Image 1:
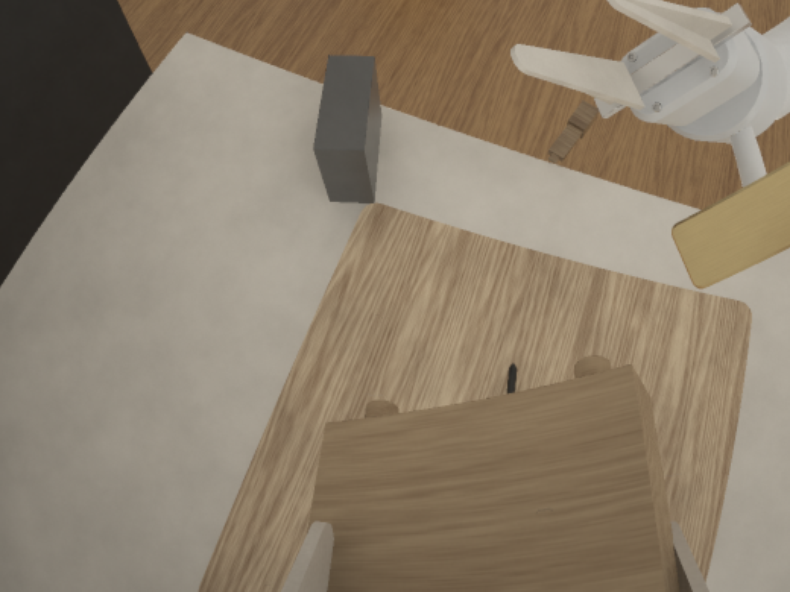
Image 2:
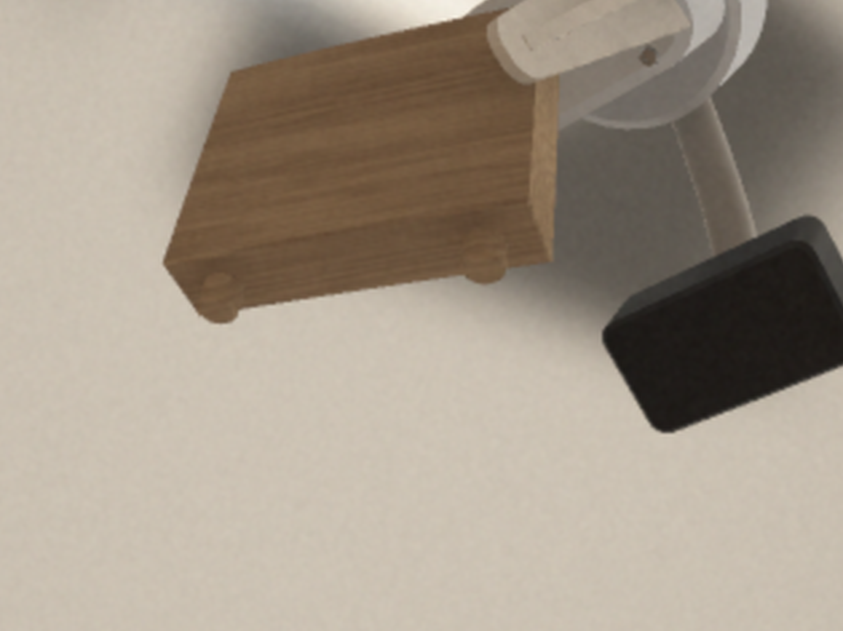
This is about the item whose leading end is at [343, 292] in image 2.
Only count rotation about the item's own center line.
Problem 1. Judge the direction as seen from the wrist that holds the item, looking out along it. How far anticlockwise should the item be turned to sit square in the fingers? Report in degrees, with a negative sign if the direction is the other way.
-24

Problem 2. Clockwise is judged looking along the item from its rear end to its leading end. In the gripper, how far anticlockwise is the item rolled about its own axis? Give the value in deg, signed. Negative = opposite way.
24
